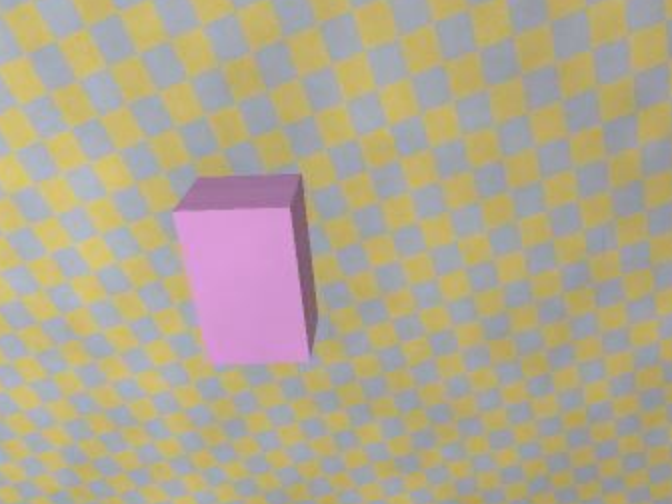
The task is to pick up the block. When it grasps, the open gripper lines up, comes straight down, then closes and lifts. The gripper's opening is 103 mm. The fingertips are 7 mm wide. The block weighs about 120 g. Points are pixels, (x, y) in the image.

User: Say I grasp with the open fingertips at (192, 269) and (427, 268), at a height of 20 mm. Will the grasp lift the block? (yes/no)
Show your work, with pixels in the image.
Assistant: Way in: clear.
The fingers overlap it by 24 mm from their tips.
Width at the pads: 44 mm
Once gripped, the pads press on it head-on.
Weight: about 120 g
Center of mass: (254, 270), 1 mm horizontally from the middle of where it's gripped
The pads can hold that.
Answer: yes
